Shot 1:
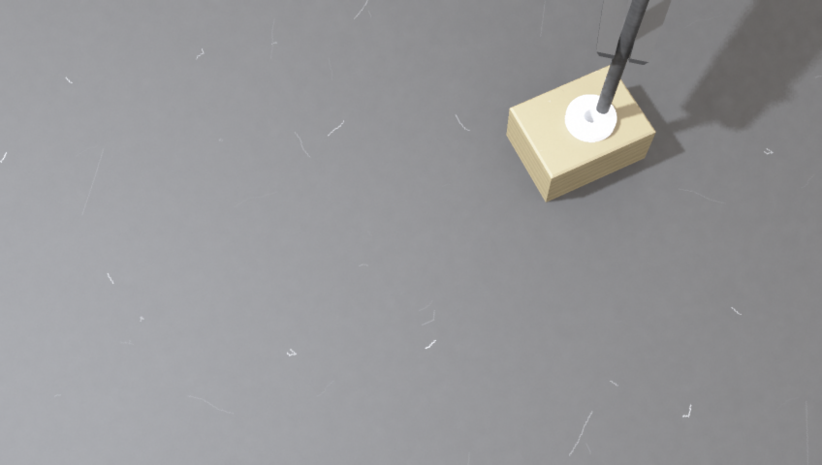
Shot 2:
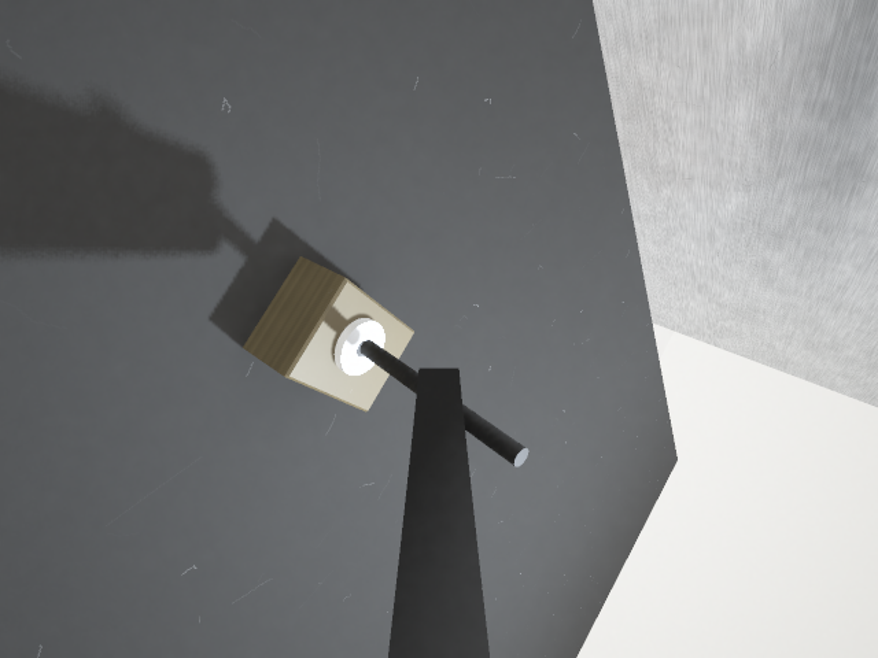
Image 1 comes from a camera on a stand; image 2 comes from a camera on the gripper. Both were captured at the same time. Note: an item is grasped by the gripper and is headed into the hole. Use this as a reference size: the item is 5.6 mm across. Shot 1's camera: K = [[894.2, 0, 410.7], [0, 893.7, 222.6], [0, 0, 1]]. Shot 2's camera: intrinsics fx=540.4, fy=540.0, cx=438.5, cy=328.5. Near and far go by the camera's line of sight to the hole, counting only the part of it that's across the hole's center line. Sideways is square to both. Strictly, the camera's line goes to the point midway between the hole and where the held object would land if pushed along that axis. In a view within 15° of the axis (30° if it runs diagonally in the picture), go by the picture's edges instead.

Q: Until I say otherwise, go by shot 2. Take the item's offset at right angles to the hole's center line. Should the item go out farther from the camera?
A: Yes
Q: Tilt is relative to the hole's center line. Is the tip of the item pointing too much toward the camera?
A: No
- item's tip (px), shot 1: (602, 108)
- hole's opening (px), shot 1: (591, 116)
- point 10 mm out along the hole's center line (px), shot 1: (595, 103)
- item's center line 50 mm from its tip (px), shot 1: (632, 23)
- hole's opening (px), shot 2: (363, 348)
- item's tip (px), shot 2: (366, 347)
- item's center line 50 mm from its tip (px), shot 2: (472, 422)
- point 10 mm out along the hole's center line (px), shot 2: (384, 360)
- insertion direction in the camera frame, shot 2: [-0.76, -0.37, 0.54]
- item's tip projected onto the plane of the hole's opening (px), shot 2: (358, 342)
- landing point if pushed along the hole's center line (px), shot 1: (600, 113)
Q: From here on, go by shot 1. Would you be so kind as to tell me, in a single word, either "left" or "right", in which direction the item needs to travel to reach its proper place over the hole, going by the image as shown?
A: left
